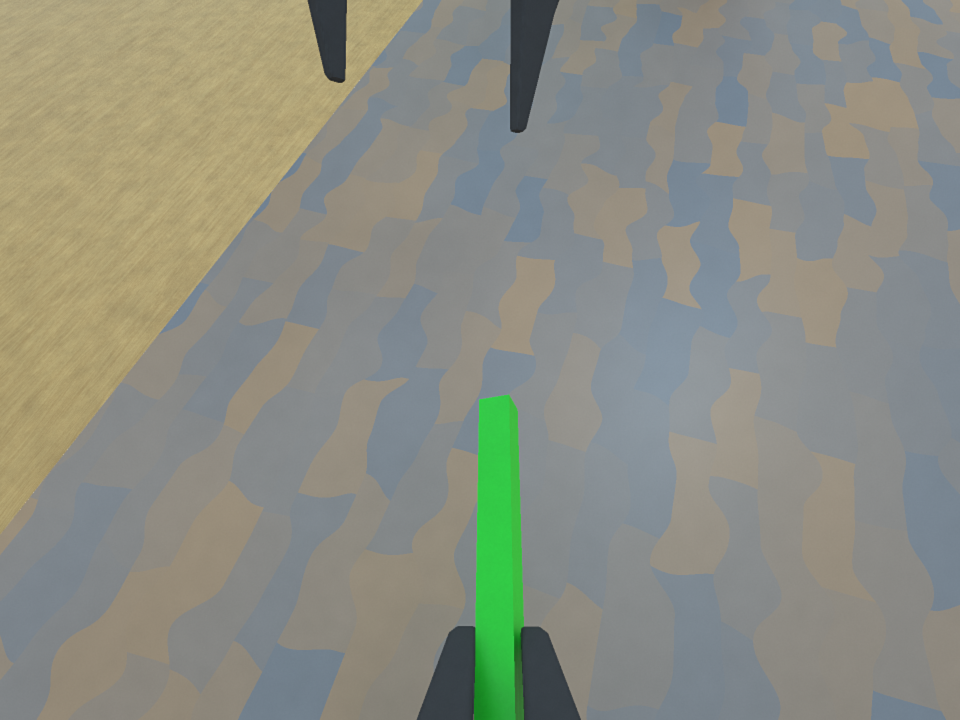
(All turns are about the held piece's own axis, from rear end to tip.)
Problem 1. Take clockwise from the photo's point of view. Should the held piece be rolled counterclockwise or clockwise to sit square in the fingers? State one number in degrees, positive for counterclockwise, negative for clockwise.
-17
